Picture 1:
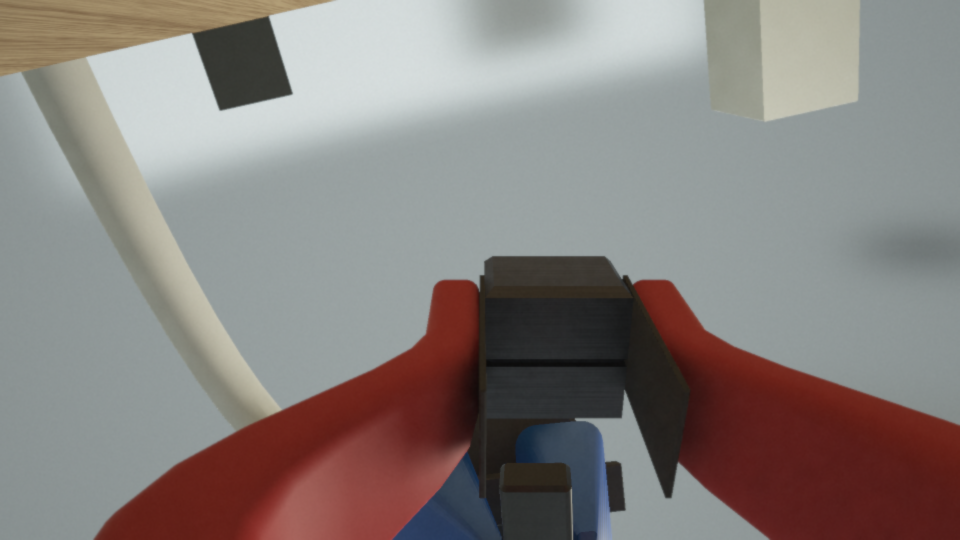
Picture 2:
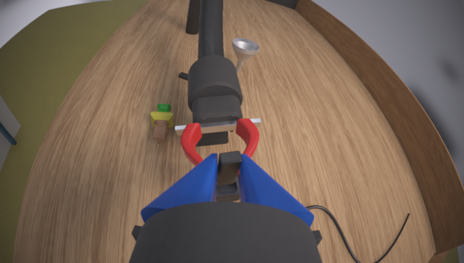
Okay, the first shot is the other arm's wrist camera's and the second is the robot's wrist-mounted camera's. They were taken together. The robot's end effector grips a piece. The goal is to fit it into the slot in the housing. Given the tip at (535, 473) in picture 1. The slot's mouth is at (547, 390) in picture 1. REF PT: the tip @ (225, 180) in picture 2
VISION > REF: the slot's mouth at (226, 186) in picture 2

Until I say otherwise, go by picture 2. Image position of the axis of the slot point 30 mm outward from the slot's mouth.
(227, 173)
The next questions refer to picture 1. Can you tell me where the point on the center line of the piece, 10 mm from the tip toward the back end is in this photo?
(537, 512)
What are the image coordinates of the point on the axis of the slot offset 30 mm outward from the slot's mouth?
(541, 518)
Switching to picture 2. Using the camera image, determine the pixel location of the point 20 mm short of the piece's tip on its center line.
(227, 171)
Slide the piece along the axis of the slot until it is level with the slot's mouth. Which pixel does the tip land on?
(225, 188)
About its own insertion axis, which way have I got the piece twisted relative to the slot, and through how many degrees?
Counterclockwise, through 5 degrees.
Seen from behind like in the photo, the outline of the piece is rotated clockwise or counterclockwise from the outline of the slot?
counterclockwise
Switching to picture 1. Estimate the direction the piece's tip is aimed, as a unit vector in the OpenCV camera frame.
[-0.08, -0.92, -0.38]
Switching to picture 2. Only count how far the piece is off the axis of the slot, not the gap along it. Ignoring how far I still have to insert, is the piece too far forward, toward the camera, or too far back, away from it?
It's too far forward.
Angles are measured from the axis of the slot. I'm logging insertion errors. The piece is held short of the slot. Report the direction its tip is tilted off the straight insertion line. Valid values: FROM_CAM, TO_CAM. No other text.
FROM_CAM
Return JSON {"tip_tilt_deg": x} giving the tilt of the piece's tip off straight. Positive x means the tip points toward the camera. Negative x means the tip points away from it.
{"tip_tilt_deg": -2}
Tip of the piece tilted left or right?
Left
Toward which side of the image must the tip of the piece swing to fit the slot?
Right
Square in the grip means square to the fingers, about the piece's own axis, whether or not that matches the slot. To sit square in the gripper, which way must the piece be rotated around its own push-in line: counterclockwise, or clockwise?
It must be rotated clockwise, by 14 degrees.
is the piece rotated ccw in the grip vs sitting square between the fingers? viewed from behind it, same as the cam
yes
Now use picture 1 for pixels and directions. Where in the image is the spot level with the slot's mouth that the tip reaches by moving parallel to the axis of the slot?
(538, 386)
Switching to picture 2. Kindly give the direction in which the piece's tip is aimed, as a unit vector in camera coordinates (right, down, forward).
[-0.11, 0.58, 0.81]
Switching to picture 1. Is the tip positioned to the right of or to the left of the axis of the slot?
Left
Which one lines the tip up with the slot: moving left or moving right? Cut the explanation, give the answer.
Right
